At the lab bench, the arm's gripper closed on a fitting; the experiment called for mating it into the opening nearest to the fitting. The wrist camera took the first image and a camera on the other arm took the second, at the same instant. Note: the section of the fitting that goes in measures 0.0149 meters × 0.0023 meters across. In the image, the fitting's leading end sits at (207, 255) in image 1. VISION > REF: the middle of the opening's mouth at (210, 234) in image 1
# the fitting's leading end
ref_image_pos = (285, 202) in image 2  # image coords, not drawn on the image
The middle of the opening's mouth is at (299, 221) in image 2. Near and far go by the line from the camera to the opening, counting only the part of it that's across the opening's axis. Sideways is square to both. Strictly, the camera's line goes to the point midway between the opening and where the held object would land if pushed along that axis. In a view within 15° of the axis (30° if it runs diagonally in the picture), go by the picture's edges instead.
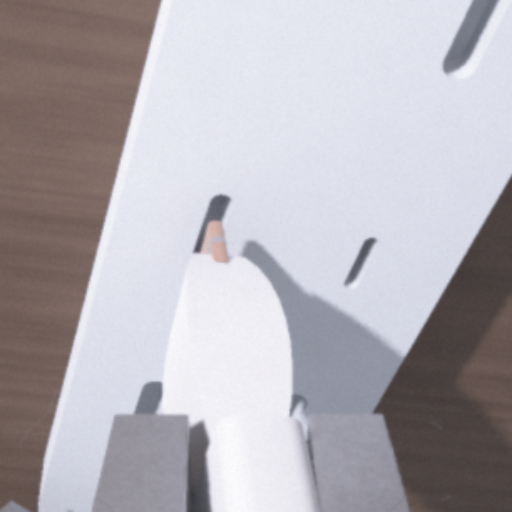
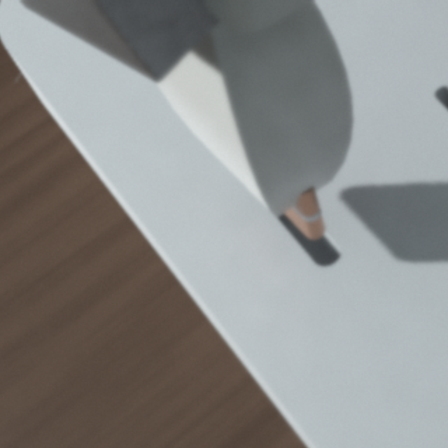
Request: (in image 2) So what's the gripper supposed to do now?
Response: Tilt the fitting's rear end 5° left, pivoting on its tip. Twist it 4° clockwise, as seen from its rear end. Move the fitting 0.5 mm right. Then guide it straight in.
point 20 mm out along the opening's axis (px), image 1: (214, 323)
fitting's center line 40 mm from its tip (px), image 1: (236, 476)
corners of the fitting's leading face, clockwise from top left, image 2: (244, 172), (259, 163), (327, 231), (312, 242)
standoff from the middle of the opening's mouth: 5.0 mm
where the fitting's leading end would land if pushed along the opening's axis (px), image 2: (296, 225)
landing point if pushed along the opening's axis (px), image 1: (206, 234)
